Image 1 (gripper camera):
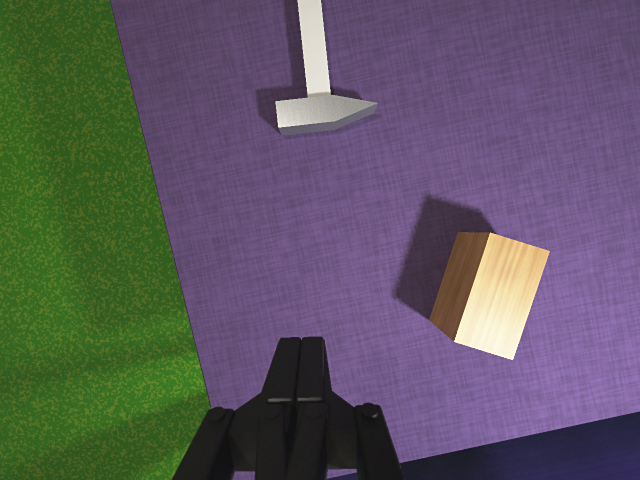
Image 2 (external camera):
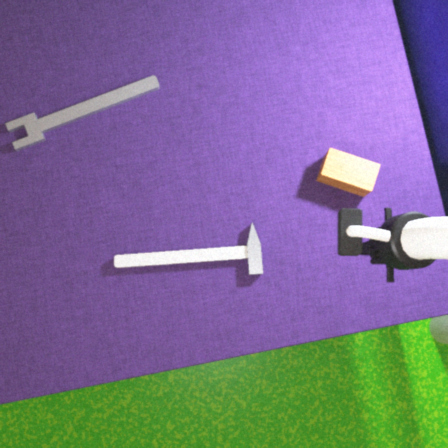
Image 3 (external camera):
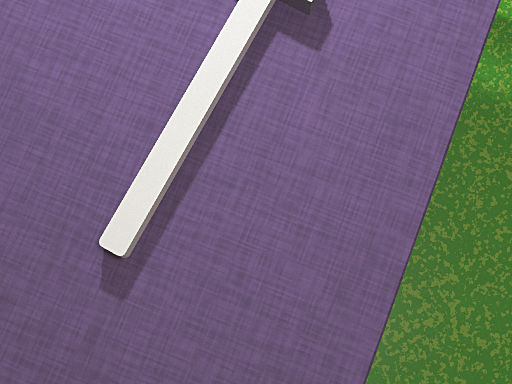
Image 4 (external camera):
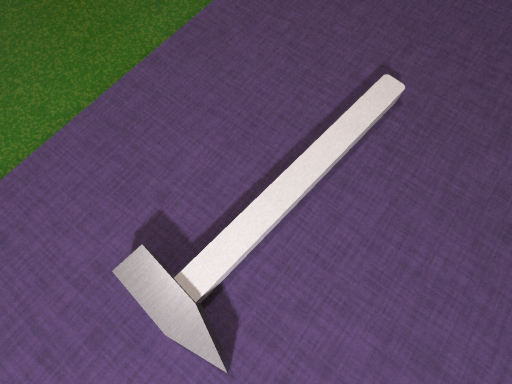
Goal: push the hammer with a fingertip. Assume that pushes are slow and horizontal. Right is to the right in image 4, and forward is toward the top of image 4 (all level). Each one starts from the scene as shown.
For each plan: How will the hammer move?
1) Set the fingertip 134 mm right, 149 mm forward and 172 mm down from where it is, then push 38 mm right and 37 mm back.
It slides, and turns clockwise by about 40° (seen from above).
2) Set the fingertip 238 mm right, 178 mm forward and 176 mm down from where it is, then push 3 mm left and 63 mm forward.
It slides, and turns counterclockwise by about 15° (seen from above).
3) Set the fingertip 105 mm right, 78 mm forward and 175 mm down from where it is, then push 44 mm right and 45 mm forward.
It slides along with almost no turn.
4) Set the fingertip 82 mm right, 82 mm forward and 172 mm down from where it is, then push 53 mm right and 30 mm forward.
It slides along with almost no turn.
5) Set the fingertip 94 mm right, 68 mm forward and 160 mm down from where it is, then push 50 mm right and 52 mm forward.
It slides along with almost no turn.
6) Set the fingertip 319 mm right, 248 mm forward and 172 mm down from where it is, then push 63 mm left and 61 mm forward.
It slides, and turns counterclockwise by about 20° (seen from above).
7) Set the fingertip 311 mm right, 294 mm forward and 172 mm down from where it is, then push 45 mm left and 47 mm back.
It slides along with almost no turn.
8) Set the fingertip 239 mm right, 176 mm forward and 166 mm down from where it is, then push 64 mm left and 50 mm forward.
It slides, and turns counterclockwise by about 35° (seen from above).
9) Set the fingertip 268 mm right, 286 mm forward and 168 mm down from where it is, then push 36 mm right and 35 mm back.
It slides, and turns clockwise by about 10° (seen from above).
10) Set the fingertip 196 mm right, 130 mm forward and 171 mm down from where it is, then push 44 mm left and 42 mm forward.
It slides, and turns counterclockwise by about 40° (seen from above).
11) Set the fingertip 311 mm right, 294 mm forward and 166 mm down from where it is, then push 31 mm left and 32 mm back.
It slides along with almost no turn.
